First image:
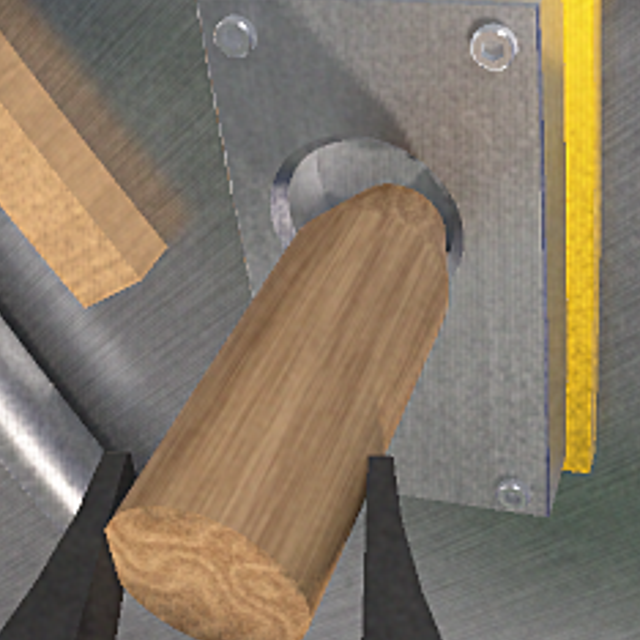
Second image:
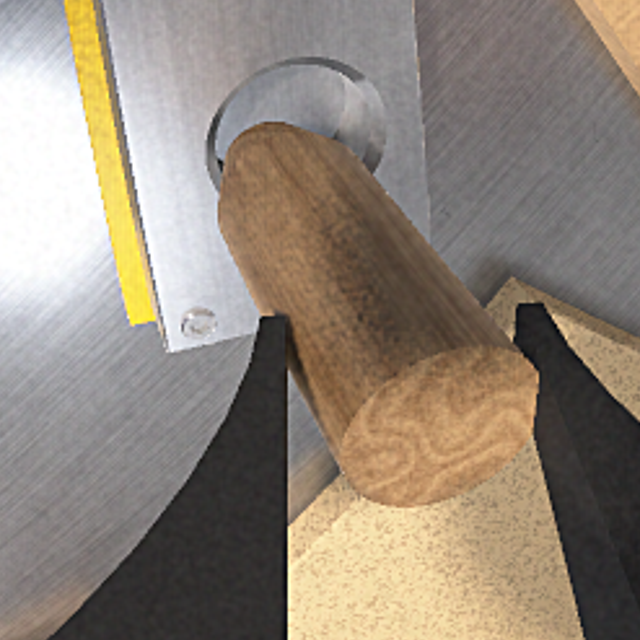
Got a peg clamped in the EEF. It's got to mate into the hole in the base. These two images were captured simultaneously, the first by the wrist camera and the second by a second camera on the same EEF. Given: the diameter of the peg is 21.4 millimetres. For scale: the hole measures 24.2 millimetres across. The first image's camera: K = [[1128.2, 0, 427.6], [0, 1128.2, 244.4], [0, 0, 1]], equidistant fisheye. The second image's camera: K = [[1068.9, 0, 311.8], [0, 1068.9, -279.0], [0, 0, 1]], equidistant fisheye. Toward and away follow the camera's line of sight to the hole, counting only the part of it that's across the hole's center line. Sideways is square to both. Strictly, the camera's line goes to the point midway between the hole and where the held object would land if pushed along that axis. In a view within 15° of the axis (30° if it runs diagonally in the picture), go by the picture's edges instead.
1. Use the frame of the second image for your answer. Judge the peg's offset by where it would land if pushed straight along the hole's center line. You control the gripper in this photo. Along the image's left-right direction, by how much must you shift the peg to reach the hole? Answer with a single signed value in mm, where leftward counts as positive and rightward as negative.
-5.2 mm
